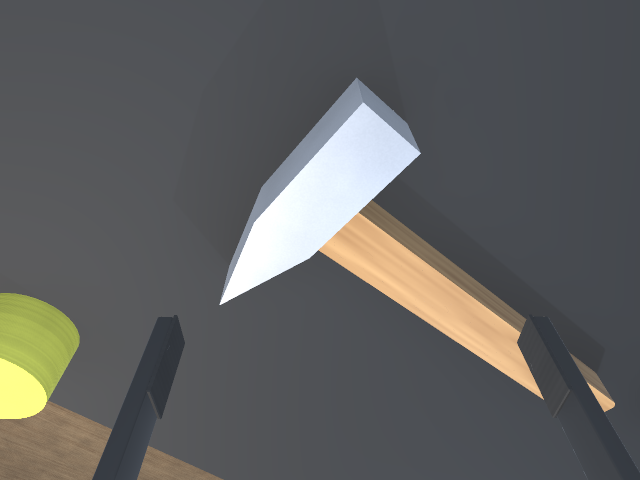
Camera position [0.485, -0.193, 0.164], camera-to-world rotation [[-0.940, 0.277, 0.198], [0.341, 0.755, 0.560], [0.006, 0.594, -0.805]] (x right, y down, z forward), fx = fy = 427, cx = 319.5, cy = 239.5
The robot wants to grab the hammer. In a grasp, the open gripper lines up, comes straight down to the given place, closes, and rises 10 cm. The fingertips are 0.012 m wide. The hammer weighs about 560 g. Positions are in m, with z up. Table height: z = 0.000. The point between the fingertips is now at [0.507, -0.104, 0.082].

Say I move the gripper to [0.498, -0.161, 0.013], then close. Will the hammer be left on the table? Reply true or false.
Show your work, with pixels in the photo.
Open fingertips: [169, 54] and [457, 55]
Their height above the table: 0.013 m
Way in: clear.
Between the pads: nothing. They close 0.005 m to the side of it.
Answer: true
